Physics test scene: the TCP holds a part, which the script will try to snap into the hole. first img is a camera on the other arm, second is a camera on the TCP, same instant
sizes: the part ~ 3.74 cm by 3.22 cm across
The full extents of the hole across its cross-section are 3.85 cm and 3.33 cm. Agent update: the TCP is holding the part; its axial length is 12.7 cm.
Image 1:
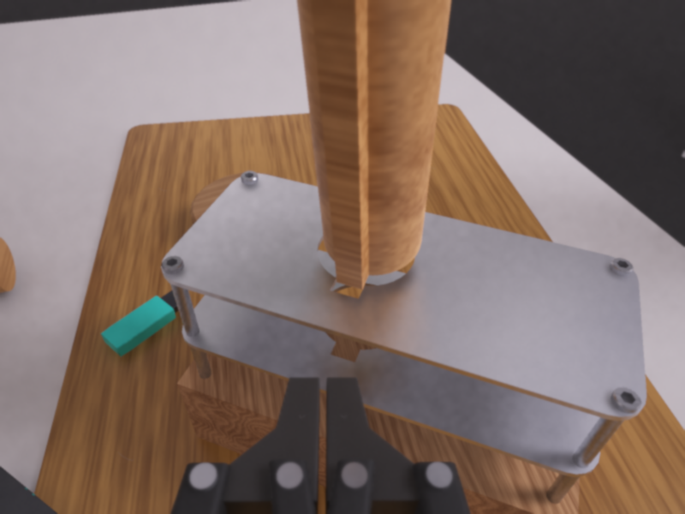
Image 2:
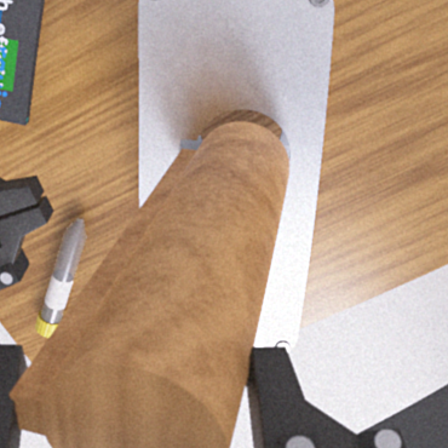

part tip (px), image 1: (372, 236)
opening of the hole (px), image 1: (366, 250)
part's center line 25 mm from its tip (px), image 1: (372, 180)
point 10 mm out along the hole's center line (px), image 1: (367, 227)
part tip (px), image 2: (242, 167)
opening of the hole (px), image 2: (242, 155)
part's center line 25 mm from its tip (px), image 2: (231, 196)
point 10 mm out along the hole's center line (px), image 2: (243, 165)
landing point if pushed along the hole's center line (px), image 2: (242, 160)
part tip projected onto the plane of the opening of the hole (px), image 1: (371, 251)

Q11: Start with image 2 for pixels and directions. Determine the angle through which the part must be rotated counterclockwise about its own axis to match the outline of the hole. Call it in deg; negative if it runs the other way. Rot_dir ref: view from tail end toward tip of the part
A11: 1.0

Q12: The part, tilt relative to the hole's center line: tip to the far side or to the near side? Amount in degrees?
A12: 1.2° to the far side

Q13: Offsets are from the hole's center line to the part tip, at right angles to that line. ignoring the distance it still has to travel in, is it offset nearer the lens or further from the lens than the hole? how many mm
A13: further from the lens, 2 mm

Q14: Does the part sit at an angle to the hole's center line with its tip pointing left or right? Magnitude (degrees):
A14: 8.9° right

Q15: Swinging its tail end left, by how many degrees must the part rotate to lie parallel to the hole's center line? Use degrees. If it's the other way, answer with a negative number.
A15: -8.9

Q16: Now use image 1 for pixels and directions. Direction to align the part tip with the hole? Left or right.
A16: left

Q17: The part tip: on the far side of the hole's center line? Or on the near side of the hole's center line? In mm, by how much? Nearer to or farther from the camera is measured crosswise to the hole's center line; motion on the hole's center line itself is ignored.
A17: 0 mm
